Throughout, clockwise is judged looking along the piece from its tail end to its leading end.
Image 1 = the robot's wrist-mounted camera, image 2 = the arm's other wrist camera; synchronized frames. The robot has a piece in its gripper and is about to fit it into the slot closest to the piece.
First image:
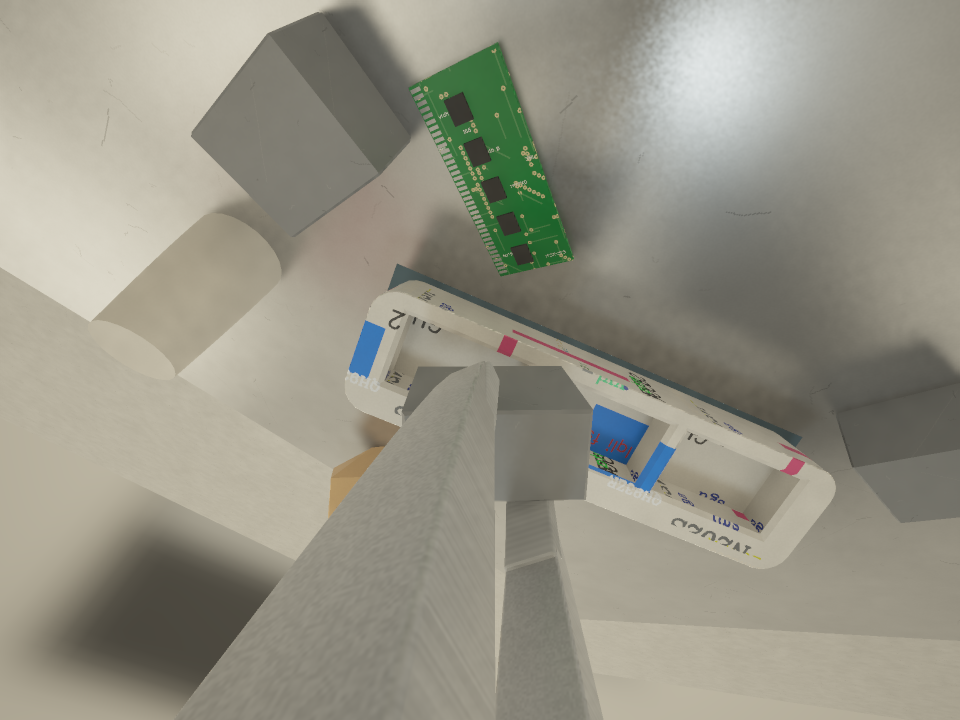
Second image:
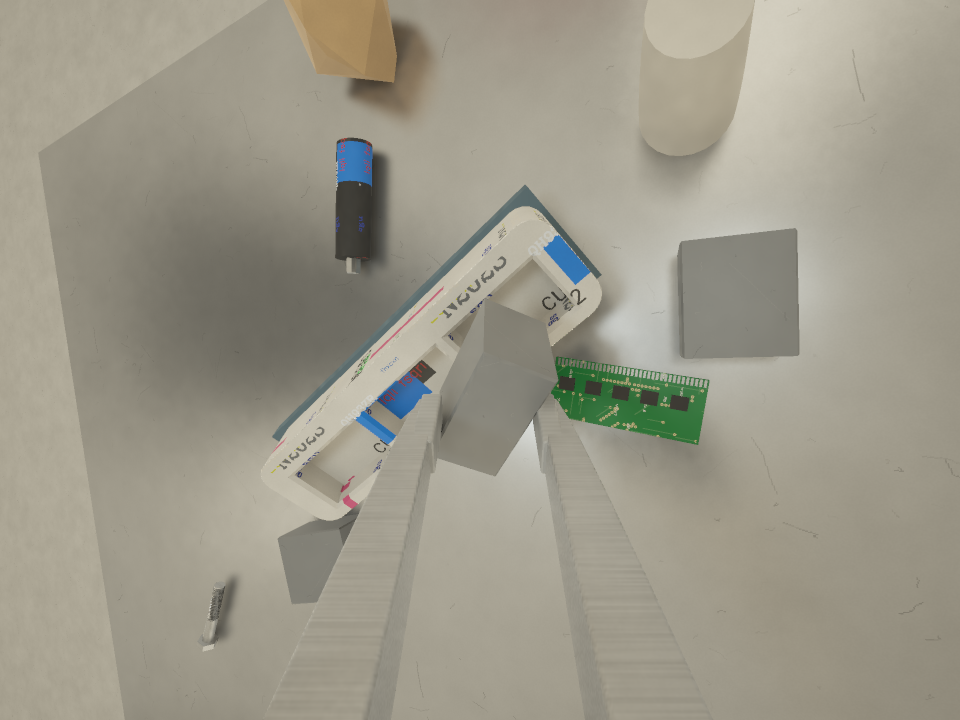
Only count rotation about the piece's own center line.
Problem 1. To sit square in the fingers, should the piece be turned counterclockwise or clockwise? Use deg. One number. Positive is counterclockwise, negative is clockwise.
24
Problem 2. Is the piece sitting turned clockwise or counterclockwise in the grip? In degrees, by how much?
clockwise, 24°
